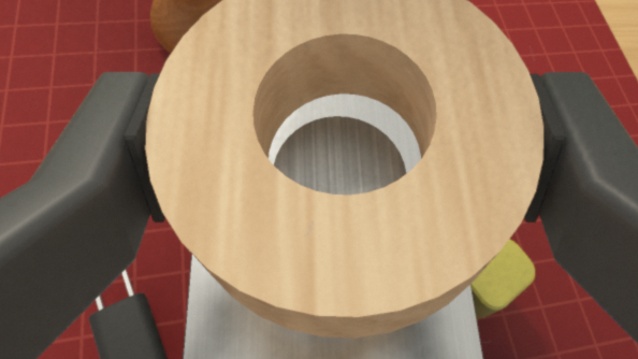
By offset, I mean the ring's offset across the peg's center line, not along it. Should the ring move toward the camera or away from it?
toward
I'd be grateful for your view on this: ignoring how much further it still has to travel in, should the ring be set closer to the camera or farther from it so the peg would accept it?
closer
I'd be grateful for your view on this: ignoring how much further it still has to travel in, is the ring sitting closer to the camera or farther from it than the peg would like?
farther
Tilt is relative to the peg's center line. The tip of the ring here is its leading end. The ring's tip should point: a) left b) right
a
